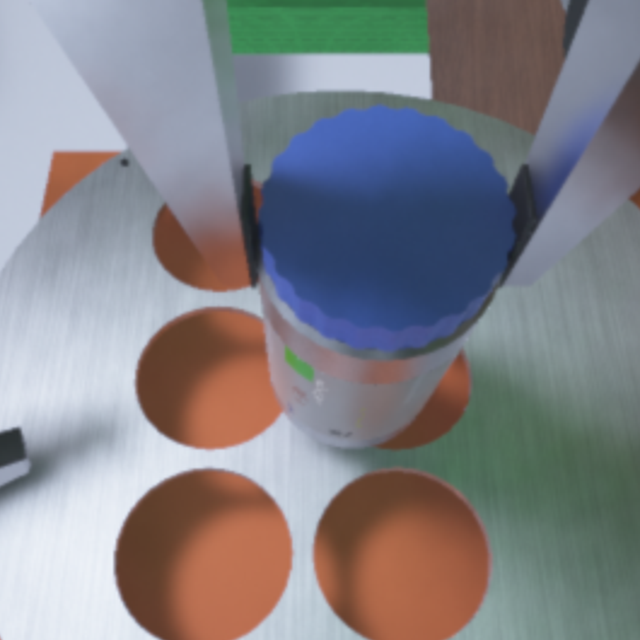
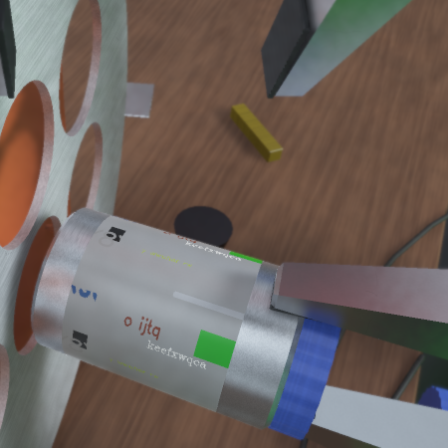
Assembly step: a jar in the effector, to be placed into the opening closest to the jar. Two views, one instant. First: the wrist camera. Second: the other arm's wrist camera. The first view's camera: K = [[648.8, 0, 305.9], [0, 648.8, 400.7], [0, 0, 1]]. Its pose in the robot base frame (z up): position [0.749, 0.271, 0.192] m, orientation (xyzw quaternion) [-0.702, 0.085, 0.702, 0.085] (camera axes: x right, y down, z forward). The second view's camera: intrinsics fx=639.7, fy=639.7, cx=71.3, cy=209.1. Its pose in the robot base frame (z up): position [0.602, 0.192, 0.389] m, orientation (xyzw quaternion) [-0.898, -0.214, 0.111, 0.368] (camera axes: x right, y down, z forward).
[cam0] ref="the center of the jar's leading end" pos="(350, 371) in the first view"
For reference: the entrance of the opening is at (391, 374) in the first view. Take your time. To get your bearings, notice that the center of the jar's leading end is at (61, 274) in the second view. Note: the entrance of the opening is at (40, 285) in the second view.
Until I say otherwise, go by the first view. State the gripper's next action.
Tilt the jar's rear end 2.2° left and 6.6° away from the camera, pivoting on its leading end. Shift the jar 16 mm right and 9 mm away from the camera. Then push it straight in.
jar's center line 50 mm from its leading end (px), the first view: (362, 318)
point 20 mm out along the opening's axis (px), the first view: (398, 351)
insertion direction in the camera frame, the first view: [0.00, 0.40, 0.92]
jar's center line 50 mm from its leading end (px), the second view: (173, 312)
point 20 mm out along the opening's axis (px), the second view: (81, 294)
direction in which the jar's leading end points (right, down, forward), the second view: [-0.91, -0.28, 0.31]
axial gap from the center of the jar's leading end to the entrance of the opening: 13 mm
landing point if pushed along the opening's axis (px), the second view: (33, 268)
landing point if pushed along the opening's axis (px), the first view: (348, 386)

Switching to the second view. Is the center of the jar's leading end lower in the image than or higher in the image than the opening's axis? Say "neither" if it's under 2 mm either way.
higher

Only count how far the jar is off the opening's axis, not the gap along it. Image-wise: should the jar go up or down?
Down
